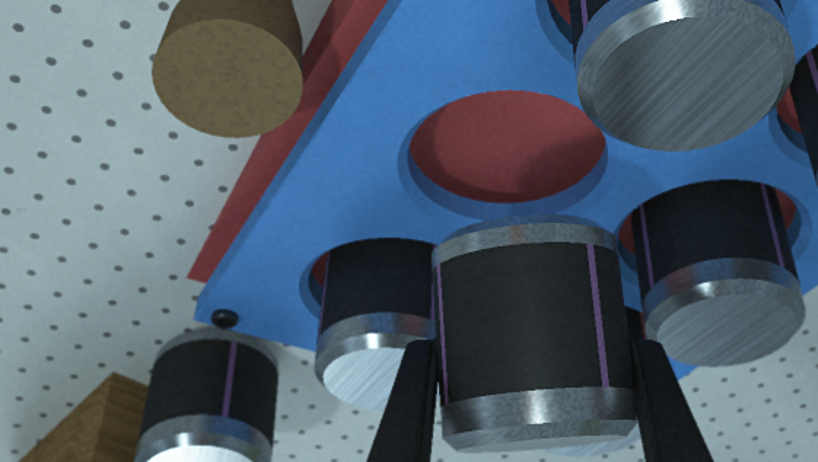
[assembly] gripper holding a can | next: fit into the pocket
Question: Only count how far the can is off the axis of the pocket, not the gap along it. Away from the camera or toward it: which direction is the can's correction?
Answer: Away from the camera.

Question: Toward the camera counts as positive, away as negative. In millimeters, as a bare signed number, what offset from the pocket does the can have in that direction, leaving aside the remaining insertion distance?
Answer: 6.8

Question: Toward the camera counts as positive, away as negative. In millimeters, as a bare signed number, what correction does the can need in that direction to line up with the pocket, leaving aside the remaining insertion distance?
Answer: -6.8

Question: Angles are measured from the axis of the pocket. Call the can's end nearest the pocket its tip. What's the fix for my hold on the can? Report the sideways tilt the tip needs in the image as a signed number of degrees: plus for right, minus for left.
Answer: 3.0°

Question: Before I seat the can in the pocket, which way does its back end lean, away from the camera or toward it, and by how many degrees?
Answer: Away from the camera, by 21.5 degrees.

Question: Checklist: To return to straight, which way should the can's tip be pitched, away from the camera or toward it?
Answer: The tip should be pitched 21.5° away from the camera.

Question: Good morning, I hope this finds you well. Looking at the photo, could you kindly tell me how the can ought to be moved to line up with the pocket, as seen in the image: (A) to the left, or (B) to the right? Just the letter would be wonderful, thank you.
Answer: A

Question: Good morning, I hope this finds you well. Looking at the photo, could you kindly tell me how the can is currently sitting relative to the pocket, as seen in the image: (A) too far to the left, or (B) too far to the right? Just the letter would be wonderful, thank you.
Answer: B

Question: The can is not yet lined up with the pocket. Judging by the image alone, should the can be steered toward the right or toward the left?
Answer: Toward the left
